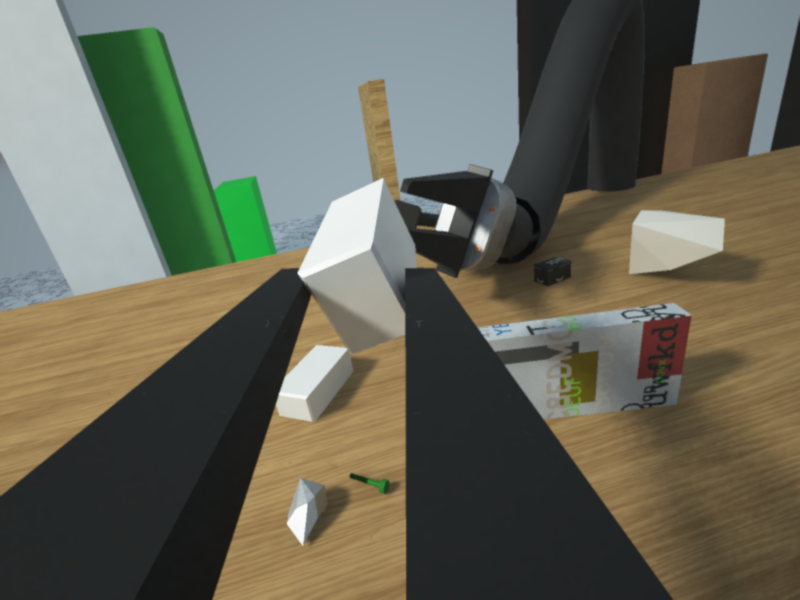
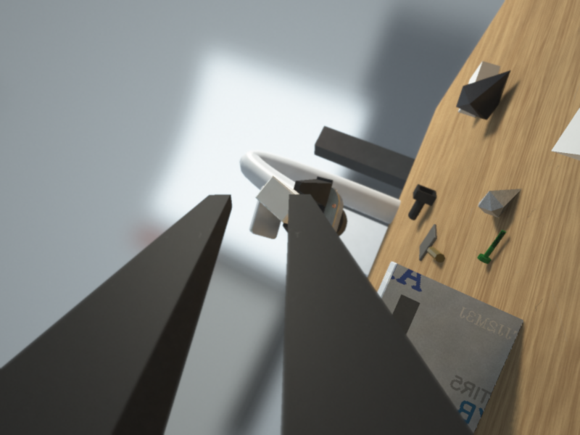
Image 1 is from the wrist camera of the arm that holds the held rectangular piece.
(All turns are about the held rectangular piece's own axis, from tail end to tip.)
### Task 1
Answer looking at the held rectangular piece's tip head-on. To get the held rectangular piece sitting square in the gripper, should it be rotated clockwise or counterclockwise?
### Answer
Counterclockwise
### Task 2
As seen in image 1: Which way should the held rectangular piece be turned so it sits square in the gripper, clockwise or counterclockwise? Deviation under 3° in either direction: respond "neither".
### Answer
Clockwise
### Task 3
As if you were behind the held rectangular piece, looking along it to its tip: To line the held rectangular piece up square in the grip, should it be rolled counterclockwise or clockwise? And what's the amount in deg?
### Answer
Clockwise, 24°
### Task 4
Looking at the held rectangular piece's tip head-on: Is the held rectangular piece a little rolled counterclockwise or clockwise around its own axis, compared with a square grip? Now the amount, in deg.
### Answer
Clockwise, 24°
